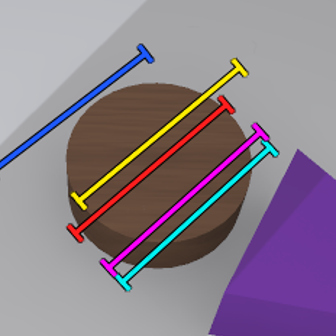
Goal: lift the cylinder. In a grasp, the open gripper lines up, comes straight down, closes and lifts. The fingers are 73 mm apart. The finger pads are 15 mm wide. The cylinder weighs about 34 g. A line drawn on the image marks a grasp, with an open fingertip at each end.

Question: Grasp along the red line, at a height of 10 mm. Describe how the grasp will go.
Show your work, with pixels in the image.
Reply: Open fingertips: (75, 233) and (226, 104)
Way in: clear.
The fingers overlap it by 10 mm from their tips.
Width at the pads: 59 mm
Once gripped, the pads press on it head-on.
Weight: about 34 g
Center of mass: (157, 173), 3 mm horizontally from the middle of where it's gripped
The pads can hold that.
Answer: It's held firmly, and lifts cleanly.
